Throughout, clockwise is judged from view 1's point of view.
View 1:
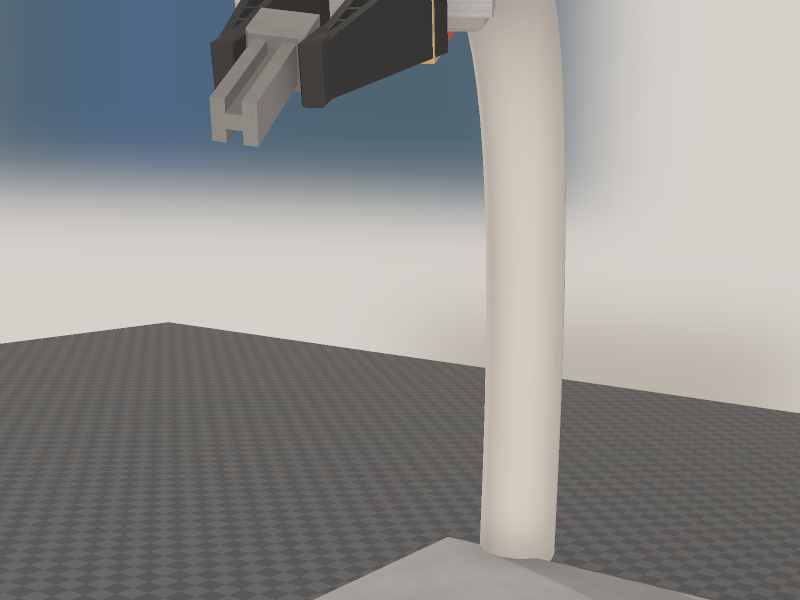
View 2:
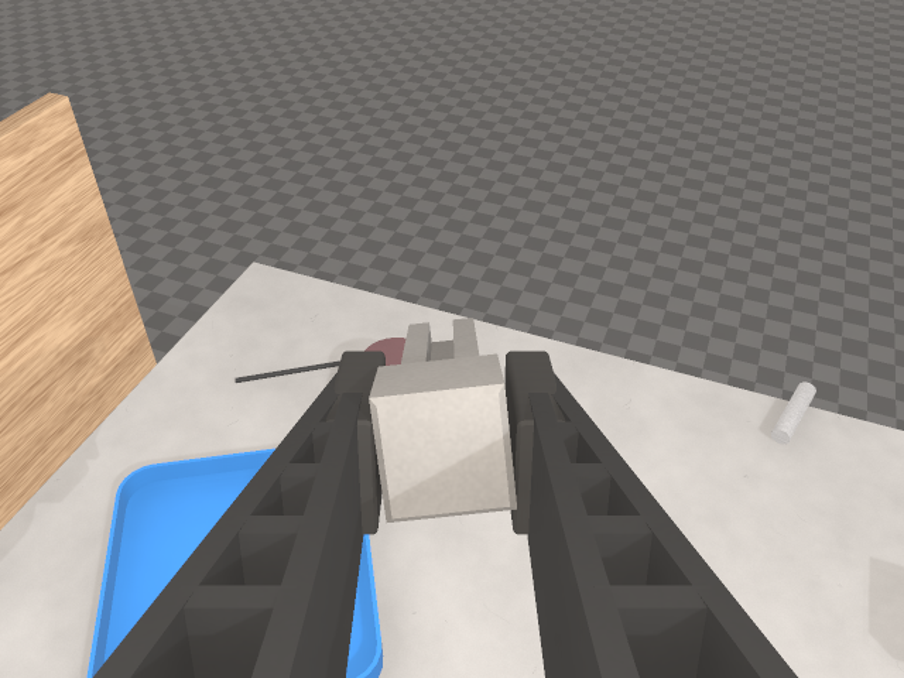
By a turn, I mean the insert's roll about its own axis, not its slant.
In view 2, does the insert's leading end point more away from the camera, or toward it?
away

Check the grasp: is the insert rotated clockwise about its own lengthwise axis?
yes
